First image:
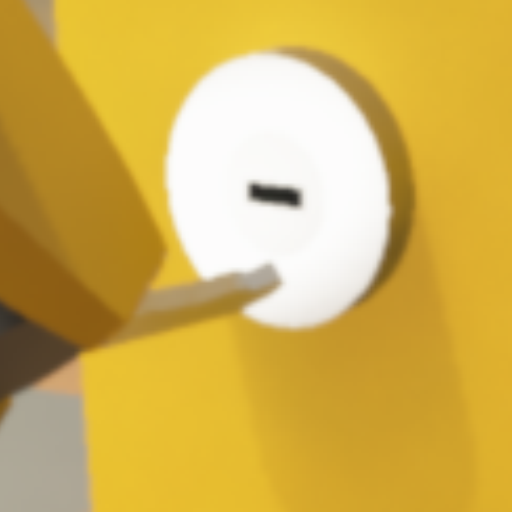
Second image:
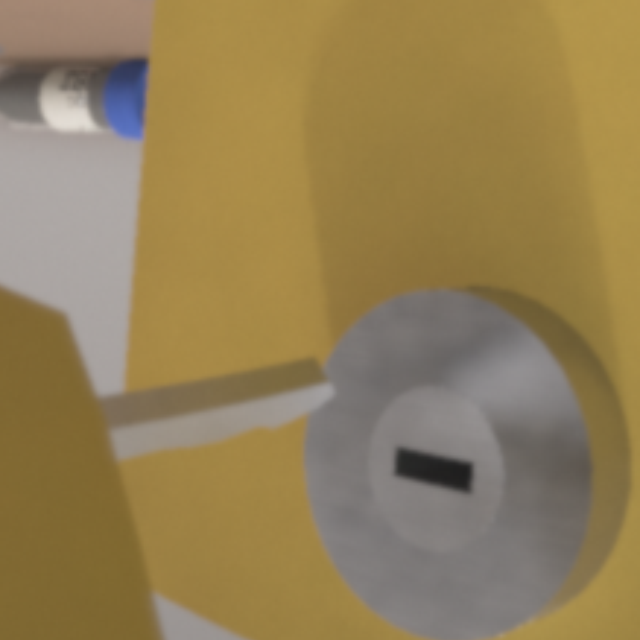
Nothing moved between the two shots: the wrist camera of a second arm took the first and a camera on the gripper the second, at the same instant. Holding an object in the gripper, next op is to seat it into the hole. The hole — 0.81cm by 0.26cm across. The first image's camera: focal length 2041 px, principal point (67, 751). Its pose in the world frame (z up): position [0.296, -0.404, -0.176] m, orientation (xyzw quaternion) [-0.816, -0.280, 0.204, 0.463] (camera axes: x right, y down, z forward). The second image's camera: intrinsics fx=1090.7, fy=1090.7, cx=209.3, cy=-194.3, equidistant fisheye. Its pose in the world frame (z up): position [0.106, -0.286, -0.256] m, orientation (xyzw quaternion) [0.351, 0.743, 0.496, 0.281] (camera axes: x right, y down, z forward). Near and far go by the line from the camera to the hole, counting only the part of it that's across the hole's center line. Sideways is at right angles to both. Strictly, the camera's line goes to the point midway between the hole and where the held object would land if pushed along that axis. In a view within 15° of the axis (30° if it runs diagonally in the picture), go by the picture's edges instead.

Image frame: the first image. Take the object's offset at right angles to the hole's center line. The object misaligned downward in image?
Yes

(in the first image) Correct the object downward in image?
No

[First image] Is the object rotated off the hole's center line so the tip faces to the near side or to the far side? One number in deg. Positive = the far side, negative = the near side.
-1

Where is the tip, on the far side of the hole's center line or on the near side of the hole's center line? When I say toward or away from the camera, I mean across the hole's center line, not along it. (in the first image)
near side

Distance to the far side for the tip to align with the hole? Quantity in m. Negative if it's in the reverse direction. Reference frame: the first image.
0.0022

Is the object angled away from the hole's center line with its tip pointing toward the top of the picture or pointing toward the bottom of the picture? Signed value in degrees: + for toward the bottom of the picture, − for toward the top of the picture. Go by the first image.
6

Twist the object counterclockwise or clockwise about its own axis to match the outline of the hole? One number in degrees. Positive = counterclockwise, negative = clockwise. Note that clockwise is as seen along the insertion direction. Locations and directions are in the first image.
-39

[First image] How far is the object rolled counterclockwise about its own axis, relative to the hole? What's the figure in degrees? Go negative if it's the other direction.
39

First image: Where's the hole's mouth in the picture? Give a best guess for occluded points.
(274, 194)

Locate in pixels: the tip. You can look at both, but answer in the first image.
(275, 280)

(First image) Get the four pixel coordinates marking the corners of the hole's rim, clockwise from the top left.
(244, 179), (304, 187), (304, 211), (245, 202)

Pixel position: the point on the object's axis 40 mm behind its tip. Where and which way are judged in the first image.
(4, 348)

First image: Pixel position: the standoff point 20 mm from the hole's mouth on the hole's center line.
(159, 240)

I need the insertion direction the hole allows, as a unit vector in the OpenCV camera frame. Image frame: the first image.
[0.66, -0.41, 0.63]

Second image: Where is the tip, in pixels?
(319, 388)

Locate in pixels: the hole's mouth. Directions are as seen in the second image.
(433, 469)

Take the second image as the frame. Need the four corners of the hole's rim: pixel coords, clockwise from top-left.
(396, 445), (474, 462), (471, 494), (393, 475)

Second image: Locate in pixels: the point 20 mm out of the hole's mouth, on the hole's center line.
(232, 507)

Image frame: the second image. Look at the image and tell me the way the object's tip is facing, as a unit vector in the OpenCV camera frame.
[0.75, 0.19, 0.63]

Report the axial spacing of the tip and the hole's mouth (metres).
0.0076 m

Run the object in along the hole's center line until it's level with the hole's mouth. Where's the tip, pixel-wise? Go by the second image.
(387, 380)

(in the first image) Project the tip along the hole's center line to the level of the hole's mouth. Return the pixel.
(316, 261)

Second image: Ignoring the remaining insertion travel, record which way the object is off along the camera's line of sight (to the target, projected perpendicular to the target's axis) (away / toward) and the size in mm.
Away, 3.3 mm

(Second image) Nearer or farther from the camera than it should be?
farther
